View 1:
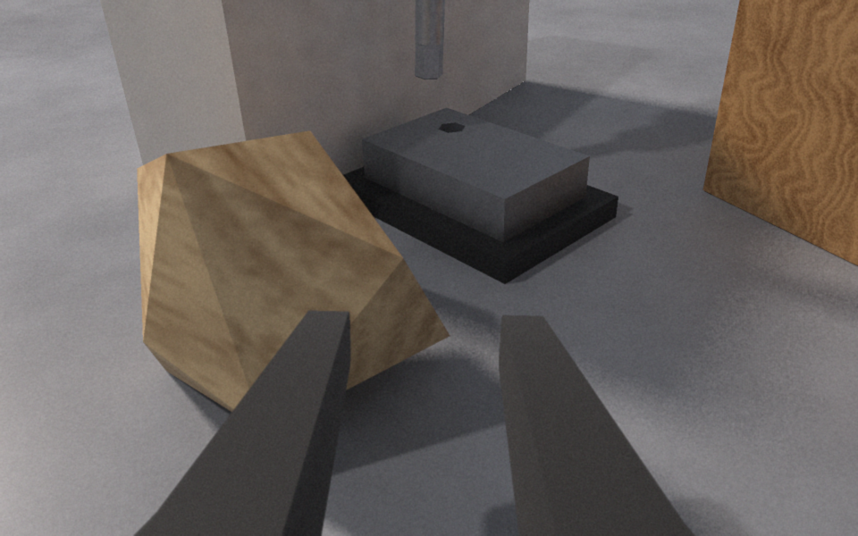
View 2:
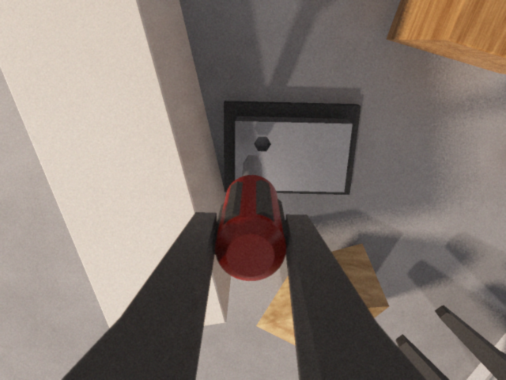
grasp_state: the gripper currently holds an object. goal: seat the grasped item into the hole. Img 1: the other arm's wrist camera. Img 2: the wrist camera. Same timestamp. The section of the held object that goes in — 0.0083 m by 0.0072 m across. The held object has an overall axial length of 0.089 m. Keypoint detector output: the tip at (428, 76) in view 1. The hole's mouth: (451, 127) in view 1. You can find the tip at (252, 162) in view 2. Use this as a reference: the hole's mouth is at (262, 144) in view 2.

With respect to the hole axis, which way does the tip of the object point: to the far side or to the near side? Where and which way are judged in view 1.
Near side

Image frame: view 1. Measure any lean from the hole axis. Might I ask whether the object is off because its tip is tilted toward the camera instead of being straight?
Yes

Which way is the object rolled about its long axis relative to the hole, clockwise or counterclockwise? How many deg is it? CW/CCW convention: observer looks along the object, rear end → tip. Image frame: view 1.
Clockwise, 2 deg

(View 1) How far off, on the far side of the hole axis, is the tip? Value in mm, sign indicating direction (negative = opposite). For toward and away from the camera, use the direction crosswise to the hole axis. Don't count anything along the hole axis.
+0.2

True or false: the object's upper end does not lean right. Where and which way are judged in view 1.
false

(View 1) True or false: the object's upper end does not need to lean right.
true
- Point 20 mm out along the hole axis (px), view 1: (451, 62)
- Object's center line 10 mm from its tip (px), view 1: (429, 41)
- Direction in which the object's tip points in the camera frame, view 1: [-0.02, 0.86, 0.50]
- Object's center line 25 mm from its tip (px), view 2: (252, 178)
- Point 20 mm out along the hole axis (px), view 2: (263, 155)
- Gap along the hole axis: 15.9 mm
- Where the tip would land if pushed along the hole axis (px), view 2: (252, 152)
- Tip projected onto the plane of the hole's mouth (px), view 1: (430, 127)
